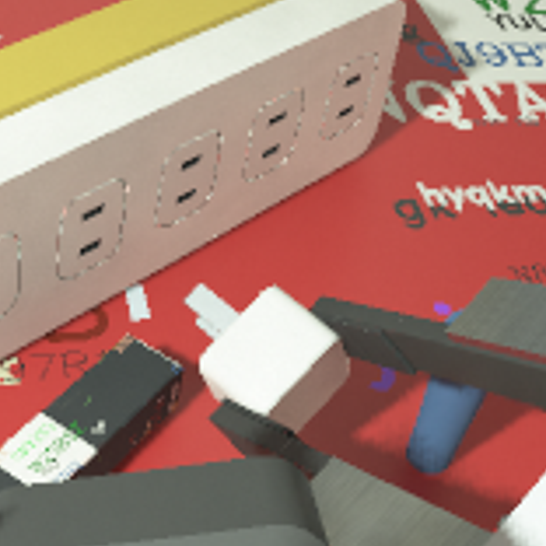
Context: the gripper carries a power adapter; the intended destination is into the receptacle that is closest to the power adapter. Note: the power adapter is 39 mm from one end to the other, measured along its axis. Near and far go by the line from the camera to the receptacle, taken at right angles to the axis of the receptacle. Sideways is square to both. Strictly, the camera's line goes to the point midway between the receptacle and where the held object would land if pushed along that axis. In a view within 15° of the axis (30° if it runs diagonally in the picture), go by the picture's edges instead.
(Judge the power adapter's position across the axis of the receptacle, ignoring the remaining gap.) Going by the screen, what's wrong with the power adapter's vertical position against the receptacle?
It's high
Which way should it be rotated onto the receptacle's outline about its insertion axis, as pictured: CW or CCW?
CW
